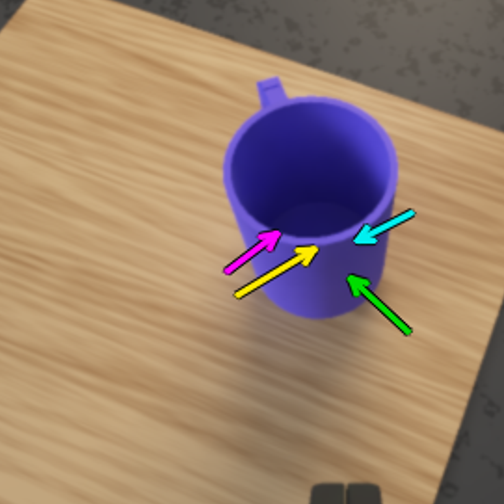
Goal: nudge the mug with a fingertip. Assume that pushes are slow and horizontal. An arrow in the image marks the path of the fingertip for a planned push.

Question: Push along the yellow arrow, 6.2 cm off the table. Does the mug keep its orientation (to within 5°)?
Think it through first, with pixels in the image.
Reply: The push goes from (237, 295) to (314, 249).
In the image, it goes mostly right.
The center of mass is at (312, 215). Projected to the push's height, it's at (310, 196).
The push's line passes below the center of mass.
Pushing right, below the center of mass, turns it counterclockwise.
Answer: No
